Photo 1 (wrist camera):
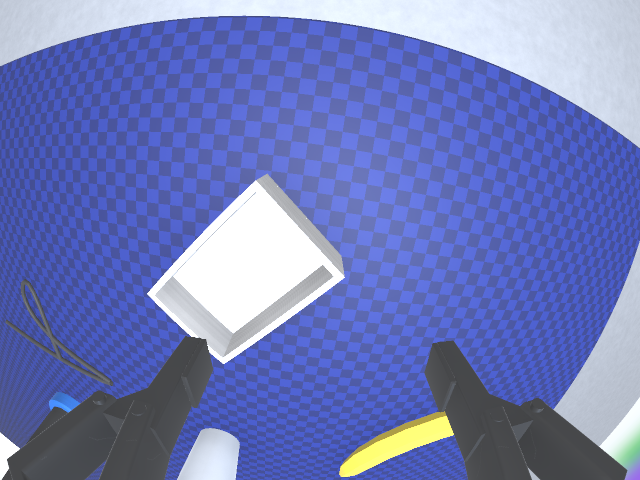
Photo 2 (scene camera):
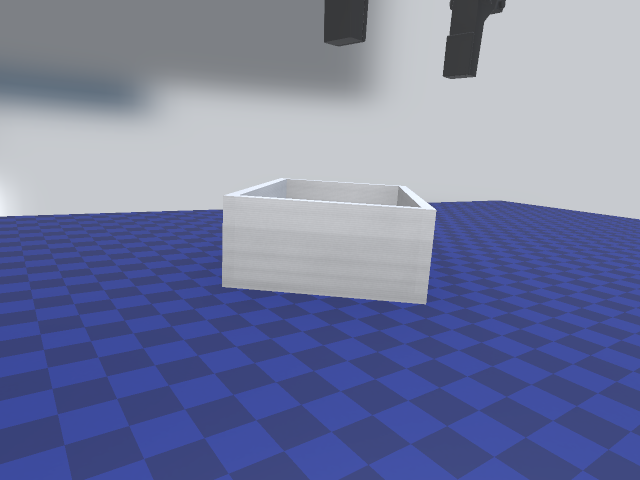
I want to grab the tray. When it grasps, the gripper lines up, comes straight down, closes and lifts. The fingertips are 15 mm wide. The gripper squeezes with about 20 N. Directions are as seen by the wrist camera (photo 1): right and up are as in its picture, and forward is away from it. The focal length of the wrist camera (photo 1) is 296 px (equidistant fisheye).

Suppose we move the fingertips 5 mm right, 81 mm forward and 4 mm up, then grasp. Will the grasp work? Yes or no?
Yes

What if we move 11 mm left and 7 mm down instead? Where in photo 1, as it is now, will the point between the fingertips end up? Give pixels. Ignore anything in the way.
[287, 378]

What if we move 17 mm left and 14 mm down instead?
[272, 393]
